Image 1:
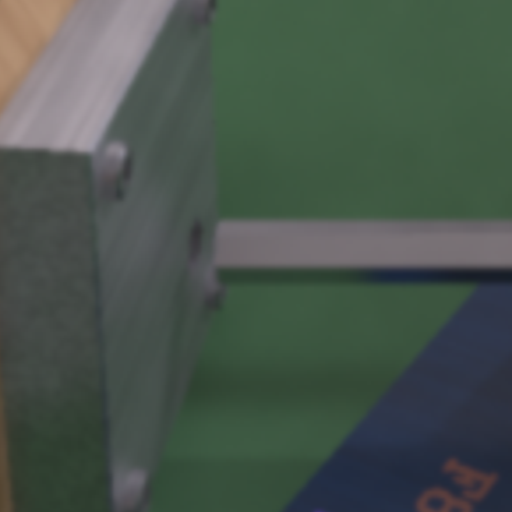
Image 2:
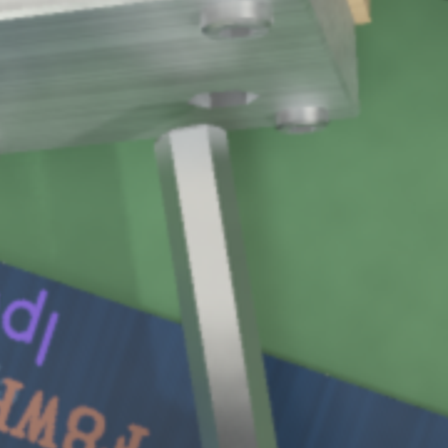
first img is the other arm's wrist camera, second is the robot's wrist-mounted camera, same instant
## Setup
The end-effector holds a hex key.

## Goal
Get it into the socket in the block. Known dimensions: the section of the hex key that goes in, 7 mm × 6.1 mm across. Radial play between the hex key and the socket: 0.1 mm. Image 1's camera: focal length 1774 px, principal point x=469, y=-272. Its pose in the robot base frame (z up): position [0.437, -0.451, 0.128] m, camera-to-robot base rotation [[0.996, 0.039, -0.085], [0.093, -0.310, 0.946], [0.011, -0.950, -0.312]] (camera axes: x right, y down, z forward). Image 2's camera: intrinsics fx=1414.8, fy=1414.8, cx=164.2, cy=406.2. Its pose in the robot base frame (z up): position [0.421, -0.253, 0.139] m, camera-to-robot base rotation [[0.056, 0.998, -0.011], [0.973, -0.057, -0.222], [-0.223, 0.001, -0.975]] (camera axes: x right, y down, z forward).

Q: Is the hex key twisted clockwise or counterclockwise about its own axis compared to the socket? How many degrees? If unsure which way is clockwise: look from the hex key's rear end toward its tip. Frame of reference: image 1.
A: 8.8 degrees clockwise
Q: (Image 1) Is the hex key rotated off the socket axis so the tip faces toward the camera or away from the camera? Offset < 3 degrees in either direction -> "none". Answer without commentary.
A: toward
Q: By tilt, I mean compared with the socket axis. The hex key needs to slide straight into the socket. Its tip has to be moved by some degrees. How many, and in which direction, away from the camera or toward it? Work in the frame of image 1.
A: 4.7 degrees, away from the camera.
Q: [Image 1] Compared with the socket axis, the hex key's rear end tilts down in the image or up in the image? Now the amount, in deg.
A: 3.8 degrees up
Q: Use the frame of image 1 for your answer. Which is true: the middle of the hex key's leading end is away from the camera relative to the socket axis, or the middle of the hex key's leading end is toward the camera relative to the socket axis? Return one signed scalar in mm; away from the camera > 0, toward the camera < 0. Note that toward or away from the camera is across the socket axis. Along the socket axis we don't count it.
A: -3.6
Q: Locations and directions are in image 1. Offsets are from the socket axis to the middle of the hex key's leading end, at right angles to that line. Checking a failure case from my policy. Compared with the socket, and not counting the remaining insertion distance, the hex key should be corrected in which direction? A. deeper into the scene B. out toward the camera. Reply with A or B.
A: A
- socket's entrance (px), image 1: x=194, y=247
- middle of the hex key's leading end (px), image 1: x=215, y=252
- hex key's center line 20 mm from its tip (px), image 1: x=390, y=252
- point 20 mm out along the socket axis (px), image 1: x=364, y=258
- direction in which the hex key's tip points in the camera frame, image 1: [-1.00, 0.00, -0.01]
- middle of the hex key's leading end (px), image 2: x=189, y=133
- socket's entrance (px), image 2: x=222, y=99
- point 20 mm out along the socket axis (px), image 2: x=234, y=305
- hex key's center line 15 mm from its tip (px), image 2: x=213, y=286
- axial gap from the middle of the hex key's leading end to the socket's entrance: 3.3 mm
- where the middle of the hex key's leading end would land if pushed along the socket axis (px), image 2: x=187, y=99
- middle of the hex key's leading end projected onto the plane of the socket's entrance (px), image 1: x=187, y=250
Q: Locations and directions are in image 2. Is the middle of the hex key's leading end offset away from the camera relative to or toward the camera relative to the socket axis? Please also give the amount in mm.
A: 1.1 mm toward
